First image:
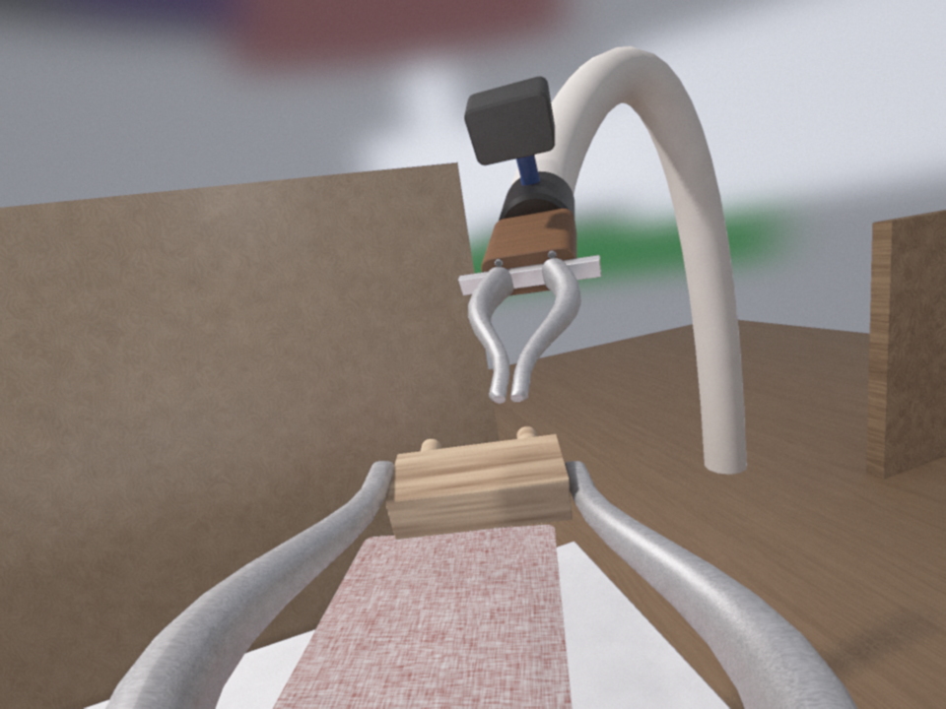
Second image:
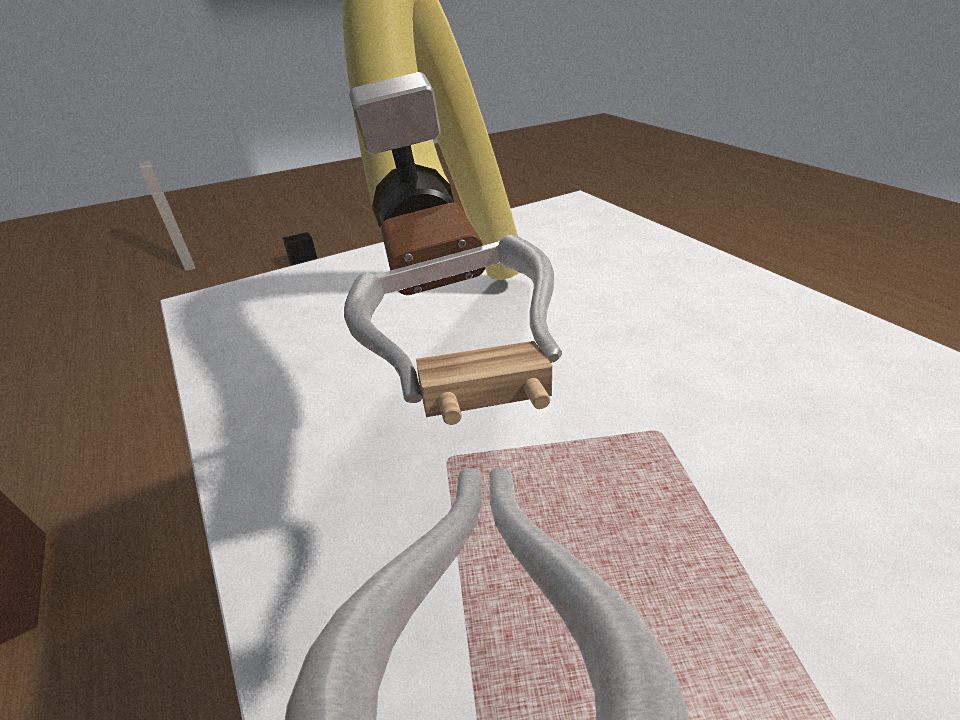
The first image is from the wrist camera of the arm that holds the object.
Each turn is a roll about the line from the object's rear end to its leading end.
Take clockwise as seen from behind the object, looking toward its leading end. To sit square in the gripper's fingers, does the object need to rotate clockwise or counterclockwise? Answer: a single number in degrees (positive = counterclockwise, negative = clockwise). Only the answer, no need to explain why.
-8
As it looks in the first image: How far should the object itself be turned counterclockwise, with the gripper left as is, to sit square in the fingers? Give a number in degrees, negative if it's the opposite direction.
-8
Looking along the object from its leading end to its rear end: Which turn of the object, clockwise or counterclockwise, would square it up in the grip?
counterclockwise
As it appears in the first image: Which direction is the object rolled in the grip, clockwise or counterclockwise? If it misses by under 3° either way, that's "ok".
counterclockwise
